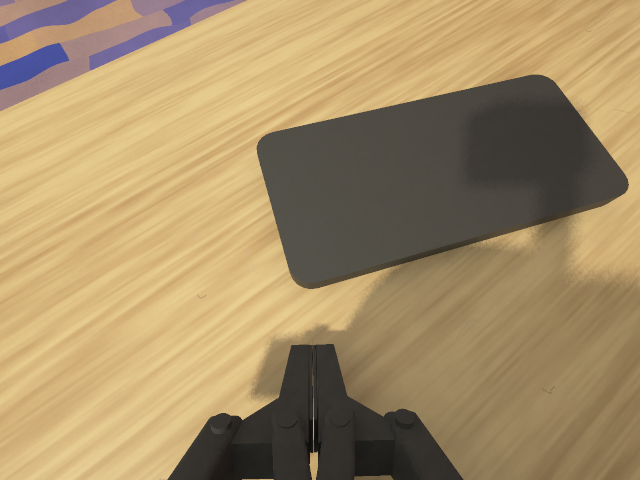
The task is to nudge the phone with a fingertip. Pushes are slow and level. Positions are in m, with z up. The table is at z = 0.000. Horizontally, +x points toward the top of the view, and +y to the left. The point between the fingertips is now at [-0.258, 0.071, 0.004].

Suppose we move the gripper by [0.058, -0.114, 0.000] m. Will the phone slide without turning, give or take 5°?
Yes.

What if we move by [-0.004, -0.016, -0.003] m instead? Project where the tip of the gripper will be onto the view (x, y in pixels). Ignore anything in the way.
[359, 369]

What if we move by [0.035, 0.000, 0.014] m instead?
[313, 247]

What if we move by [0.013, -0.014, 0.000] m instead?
[352, 317]
